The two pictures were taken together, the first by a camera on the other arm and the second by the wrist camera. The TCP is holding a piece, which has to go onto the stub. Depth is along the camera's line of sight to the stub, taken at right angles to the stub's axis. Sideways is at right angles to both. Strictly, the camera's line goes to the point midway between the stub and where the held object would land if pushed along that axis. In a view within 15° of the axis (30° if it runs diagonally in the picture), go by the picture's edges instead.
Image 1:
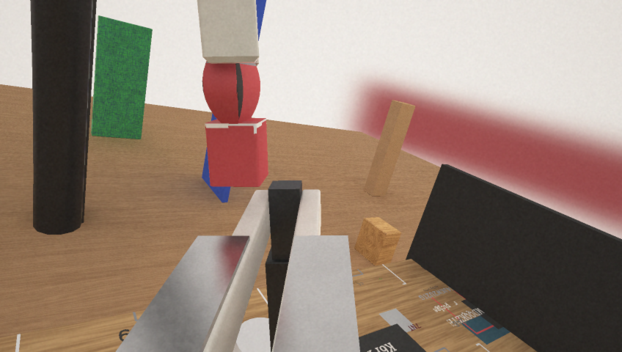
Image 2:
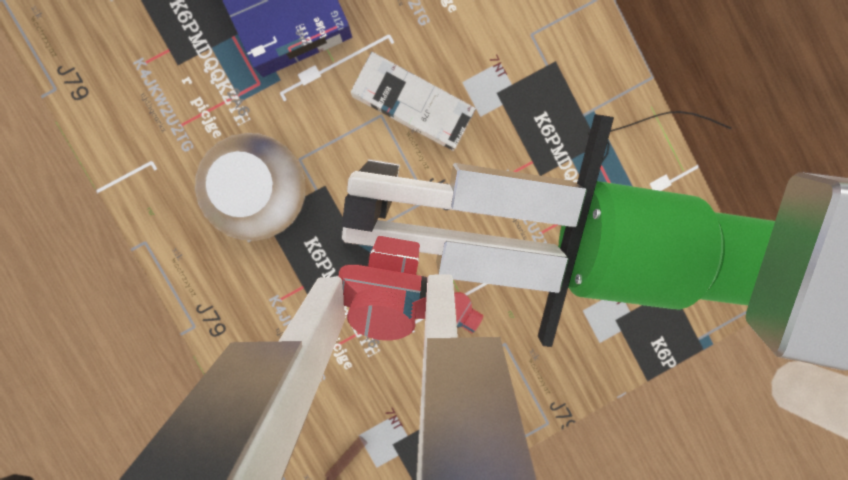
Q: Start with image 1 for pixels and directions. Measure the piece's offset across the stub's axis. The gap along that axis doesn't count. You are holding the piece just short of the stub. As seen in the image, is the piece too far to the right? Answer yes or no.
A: No
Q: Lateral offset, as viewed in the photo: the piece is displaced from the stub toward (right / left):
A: Left
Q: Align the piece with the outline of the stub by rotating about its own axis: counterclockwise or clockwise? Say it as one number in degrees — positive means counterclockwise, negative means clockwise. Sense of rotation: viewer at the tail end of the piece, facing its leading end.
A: 1
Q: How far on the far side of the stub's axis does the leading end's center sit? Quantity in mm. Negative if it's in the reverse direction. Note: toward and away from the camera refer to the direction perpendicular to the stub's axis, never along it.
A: -17.0
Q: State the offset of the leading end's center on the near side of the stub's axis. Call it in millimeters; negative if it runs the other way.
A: 17.0
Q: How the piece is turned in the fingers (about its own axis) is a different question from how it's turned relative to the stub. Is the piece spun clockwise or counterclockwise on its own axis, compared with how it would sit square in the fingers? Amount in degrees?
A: clockwise, 12 degrees
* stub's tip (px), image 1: (285, 184)
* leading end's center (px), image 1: (240, 179)
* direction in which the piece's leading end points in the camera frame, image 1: [0.01, 0.96, 0.27]
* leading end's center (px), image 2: (395, 259)
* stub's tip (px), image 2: (358, 214)
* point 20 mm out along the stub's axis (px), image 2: (351, 226)
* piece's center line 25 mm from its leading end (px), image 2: (391, 278)
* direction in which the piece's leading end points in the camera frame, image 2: [0.02, -0.28, 0.96]
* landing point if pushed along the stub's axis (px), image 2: (396, 253)
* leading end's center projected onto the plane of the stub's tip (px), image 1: (242, 198)
